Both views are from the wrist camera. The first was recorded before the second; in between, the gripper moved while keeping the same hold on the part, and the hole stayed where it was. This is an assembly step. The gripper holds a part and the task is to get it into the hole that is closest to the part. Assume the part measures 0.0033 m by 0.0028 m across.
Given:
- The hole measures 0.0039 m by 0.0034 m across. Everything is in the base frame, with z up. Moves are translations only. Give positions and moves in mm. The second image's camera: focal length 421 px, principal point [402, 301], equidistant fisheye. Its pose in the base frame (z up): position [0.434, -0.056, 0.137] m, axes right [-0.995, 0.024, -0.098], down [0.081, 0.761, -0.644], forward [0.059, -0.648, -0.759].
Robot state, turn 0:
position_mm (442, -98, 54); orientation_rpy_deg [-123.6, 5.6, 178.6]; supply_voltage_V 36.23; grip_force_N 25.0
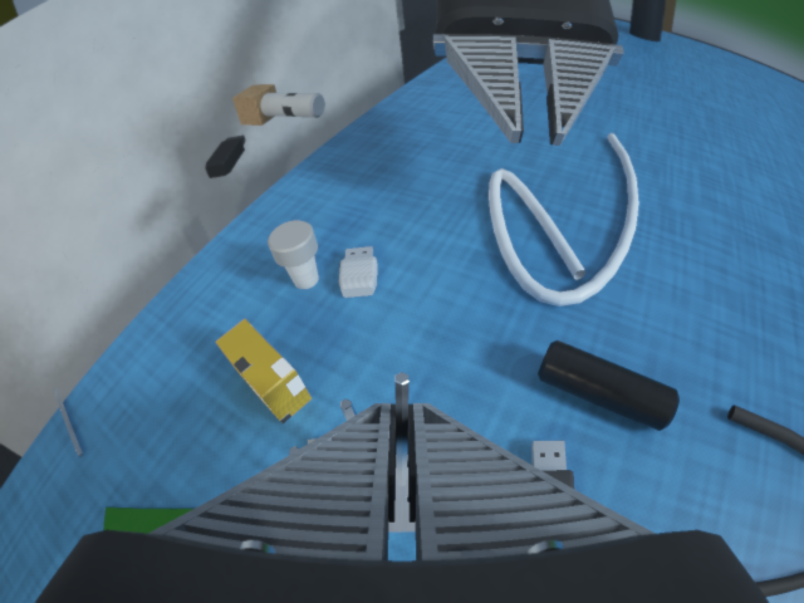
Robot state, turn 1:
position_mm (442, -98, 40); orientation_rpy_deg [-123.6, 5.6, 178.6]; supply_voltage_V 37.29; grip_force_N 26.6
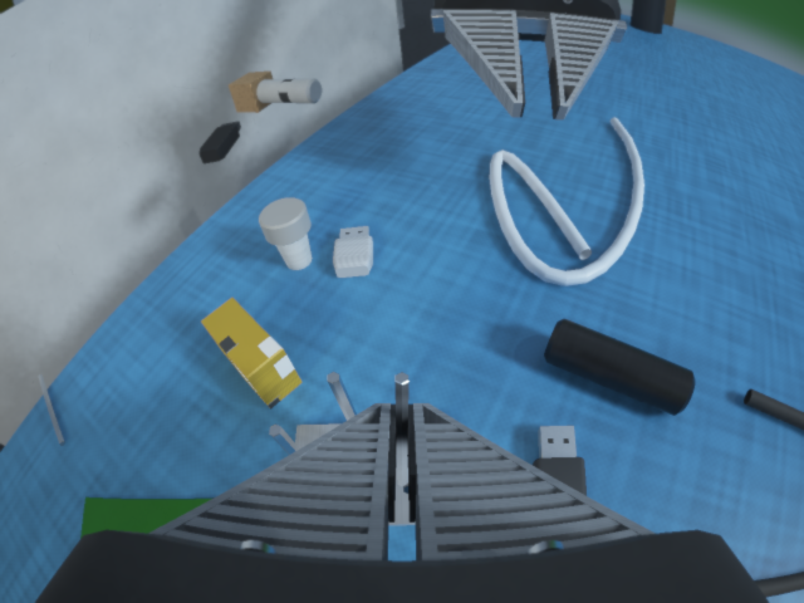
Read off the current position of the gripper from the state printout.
(442, -98, 40)
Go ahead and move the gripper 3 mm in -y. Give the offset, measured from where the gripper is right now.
(0, -3, 0)
